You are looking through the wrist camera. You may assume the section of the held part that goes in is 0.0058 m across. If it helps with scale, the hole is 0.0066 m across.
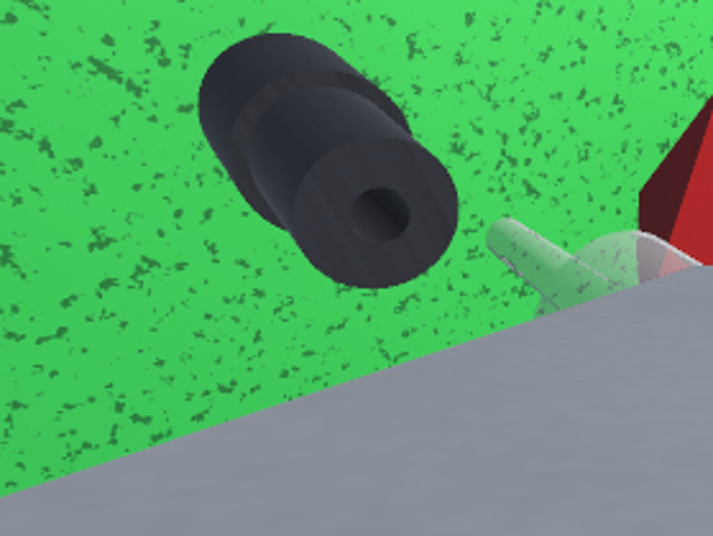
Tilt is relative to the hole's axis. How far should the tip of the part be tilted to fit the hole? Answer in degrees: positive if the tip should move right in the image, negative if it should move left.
+4°
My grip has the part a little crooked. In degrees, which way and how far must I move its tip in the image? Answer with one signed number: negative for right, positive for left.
-4°
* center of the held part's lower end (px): (504, 236)
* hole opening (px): (380, 215)
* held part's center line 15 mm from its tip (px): (572, 287)
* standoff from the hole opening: 6 mm
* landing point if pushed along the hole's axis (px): (482, 217)
